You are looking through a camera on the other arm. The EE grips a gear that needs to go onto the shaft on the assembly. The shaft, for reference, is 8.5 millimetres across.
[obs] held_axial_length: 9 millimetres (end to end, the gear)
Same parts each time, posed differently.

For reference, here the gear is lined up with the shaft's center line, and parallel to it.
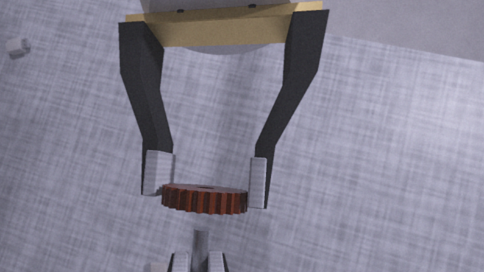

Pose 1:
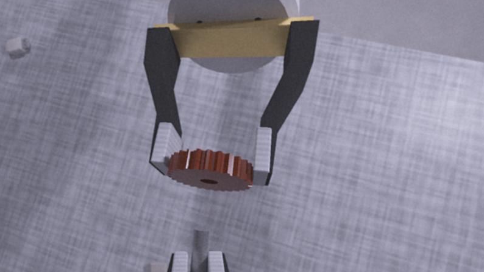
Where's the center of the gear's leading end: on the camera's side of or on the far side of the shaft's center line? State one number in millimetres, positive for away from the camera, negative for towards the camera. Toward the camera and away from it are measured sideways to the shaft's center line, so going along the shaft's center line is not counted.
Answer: +0.3
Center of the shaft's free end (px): [202, 228]

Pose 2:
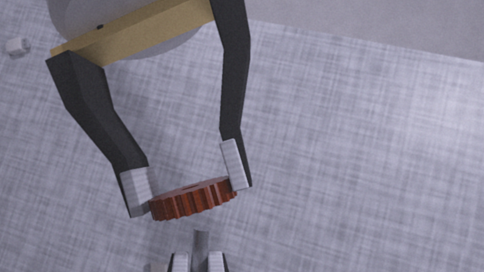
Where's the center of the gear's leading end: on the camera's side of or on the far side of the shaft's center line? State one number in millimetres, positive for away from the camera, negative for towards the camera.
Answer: -2.1
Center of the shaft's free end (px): [202, 228]

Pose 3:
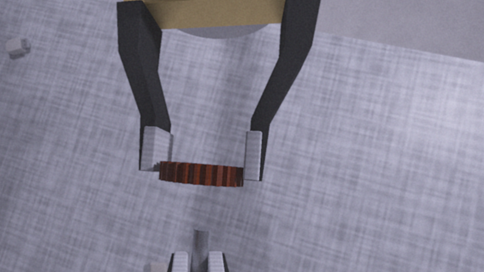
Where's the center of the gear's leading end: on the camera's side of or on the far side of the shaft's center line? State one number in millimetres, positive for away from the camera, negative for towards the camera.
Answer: +1.1
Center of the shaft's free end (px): [202, 228]

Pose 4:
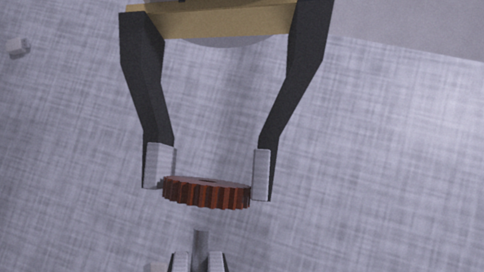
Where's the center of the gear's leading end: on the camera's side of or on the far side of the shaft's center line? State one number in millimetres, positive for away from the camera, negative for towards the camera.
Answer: -2.4
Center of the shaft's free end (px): [202, 228]

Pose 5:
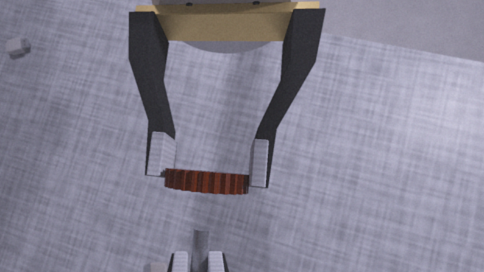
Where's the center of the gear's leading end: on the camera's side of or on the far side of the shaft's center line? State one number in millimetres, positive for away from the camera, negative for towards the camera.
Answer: +2.8
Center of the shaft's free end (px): [202, 228]

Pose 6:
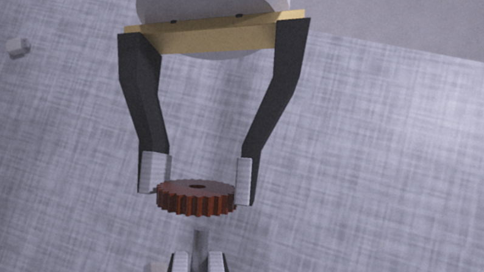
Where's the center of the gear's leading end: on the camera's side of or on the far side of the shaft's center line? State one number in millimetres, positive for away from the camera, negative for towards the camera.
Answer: +8.3
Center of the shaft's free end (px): [202, 228]

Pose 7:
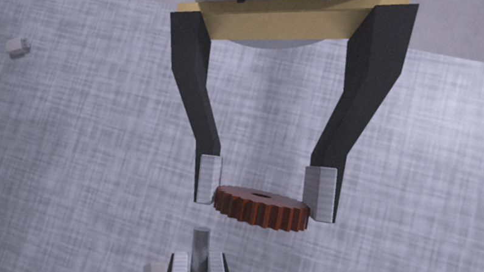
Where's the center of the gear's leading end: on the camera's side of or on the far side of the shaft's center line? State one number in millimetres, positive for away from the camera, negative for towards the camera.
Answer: -3.4
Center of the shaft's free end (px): [202, 228]
